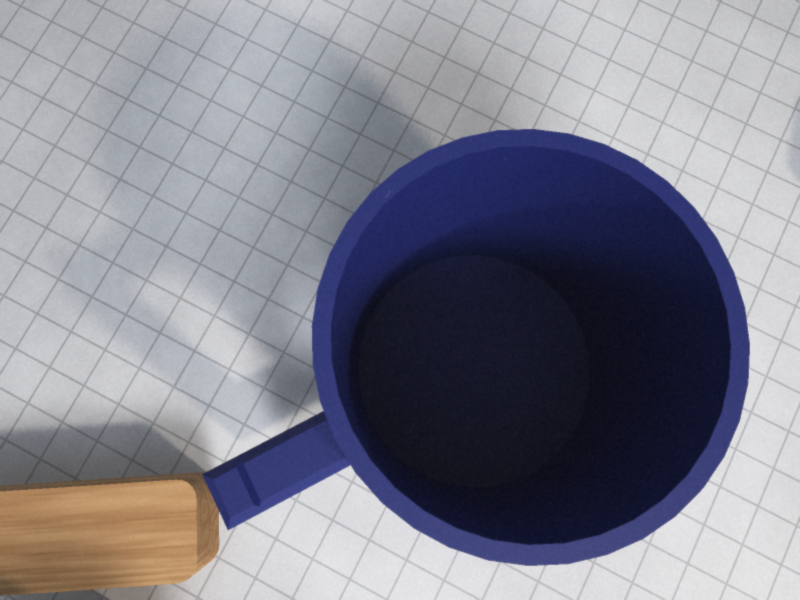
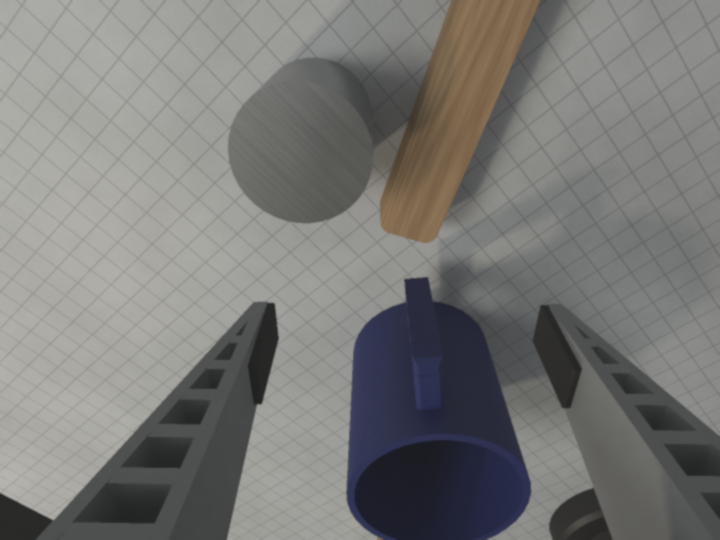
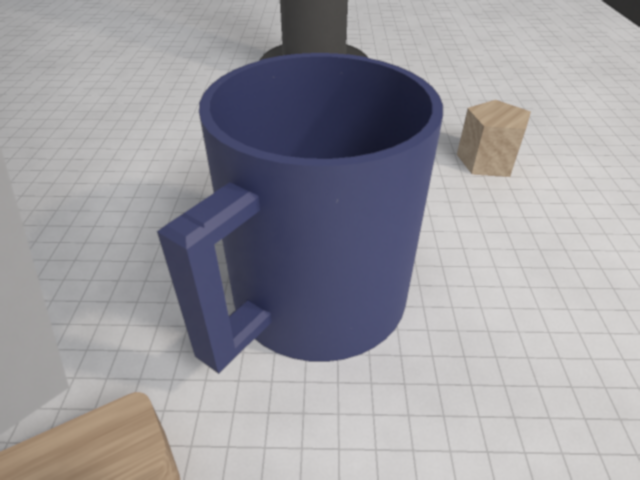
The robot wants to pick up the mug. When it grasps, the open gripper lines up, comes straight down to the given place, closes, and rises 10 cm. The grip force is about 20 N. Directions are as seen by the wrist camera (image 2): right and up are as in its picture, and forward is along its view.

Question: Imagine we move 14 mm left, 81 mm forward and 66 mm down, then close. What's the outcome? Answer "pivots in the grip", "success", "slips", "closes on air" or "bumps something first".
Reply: success

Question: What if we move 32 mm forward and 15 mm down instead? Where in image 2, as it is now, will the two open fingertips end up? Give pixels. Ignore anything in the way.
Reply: (293, 353) and (502, 355)

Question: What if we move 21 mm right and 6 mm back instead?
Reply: (352, 322) and (623, 325)

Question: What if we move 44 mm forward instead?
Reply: (297, 308) and (492, 309)

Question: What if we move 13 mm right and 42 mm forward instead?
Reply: (332, 308) and (530, 310)

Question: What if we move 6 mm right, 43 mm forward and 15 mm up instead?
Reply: (314, 267) and (510, 269)

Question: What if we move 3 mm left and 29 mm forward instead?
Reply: (281, 311) and (495, 313)

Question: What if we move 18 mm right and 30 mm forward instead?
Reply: (345, 311) and (557, 313)

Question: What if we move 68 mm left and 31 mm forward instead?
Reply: (93, 311) and (301, 312)
